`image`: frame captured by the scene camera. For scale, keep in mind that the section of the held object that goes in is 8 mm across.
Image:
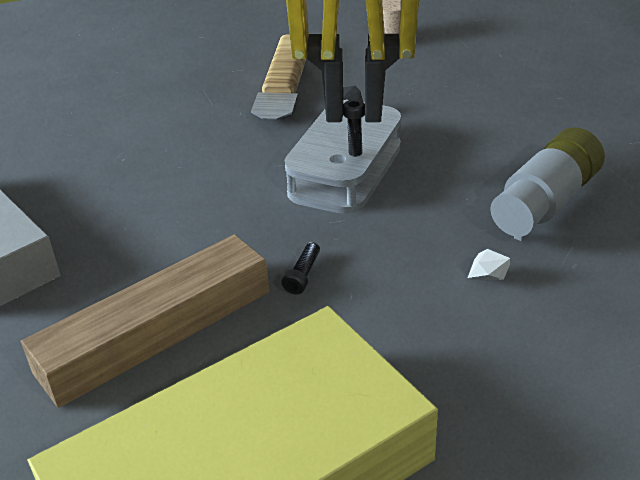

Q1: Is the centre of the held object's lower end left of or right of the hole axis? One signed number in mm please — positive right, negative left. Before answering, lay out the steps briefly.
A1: Bottom at (355, 153), hole at (337, 159)
Gap along the axis ≈ 2.0 mm
Pushed straight in, it lands at (355, 156)
Its miss has a component of 18.0 px right
Scale that way ≈ 1.76 px/mm
Offset = 18.0 / 1.76 = 10.2 mm
Answer: 10.2
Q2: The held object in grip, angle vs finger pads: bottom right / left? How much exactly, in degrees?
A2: right, 1 degree
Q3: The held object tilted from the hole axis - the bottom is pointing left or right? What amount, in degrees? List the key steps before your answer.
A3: Bottom at (355, 153)
30 mm back along its center line: (353, 106)
If it were straight, that would be at (354, 106)
The difference has a component of 0.7 px left
At about 1.84 px/mm, that's 0.7 / 1.84 = 0.4 mm
Its rear end leans asin(0.4 / 30) = 1° that way, so its bottom points right
Answer: right, 1 degree
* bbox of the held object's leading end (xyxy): [348, 149, 362, 157]
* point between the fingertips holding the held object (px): (354, 114)
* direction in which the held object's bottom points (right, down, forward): [0.06, 0.78, 0.63]
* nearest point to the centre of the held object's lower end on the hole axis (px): (337, 155)
